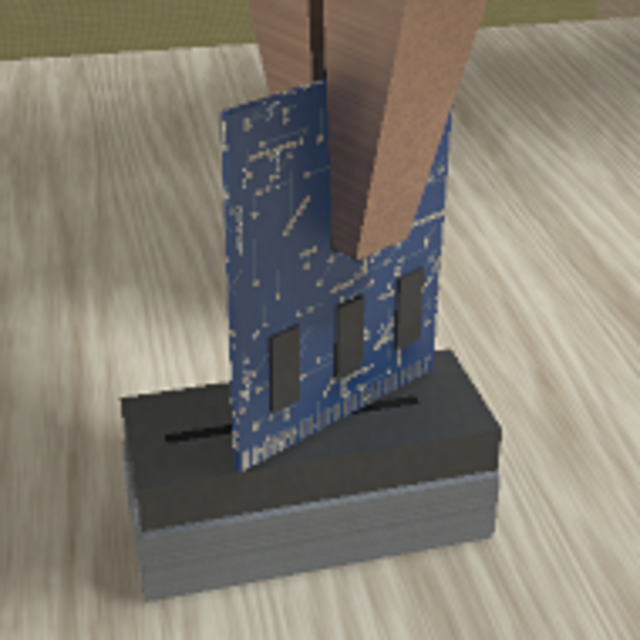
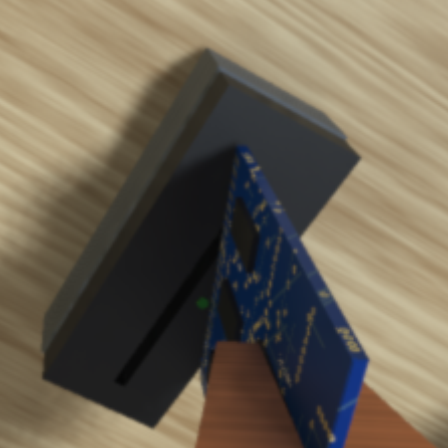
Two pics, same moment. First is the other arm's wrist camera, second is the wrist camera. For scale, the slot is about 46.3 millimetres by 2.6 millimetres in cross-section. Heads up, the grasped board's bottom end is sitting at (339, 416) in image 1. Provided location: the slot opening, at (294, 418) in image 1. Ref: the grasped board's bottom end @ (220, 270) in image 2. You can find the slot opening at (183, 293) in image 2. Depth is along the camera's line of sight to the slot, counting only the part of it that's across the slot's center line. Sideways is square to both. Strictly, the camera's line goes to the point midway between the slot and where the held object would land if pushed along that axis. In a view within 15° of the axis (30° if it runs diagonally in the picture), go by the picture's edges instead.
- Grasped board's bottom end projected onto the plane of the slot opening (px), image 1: (339, 422)
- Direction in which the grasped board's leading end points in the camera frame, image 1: [0.00, 0.86, 0.51]
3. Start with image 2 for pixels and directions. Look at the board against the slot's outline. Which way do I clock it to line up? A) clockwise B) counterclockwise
A
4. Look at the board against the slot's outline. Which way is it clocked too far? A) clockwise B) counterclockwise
B
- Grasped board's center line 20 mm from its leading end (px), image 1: (341, 322)
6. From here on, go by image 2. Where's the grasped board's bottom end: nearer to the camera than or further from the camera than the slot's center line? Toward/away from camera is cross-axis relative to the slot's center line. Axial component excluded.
Nearer
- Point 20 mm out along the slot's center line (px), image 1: (294, 325)
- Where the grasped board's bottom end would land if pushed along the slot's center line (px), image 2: (219, 267)
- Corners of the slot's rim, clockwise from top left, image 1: (164, 434), (415, 395), (420, 403), (166, 443)
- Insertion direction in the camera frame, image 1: [0.00, 0.86, 0.51]
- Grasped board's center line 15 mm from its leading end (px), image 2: (234, 312)
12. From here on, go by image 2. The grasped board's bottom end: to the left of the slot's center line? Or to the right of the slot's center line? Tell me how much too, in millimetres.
Right, 7.4 mm
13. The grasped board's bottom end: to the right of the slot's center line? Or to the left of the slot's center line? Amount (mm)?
Right, 7.4 mm
